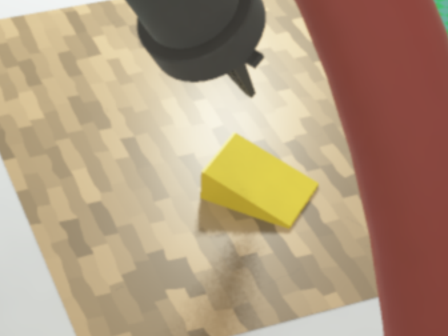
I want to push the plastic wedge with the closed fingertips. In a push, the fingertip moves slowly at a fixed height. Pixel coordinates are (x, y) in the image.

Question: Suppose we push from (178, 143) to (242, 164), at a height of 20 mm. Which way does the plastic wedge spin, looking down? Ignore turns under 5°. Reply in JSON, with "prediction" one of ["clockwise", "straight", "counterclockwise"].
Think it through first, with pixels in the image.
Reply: In the image, it goes mostly right.
The center of mass is at (248, 179). Projected to the push's height, it's at (249, 166).
The push's line passes through the center of mass.
Pushing right, through the center of mass, slides it with almost no turn.
Answer: {"prediction": "straight"}
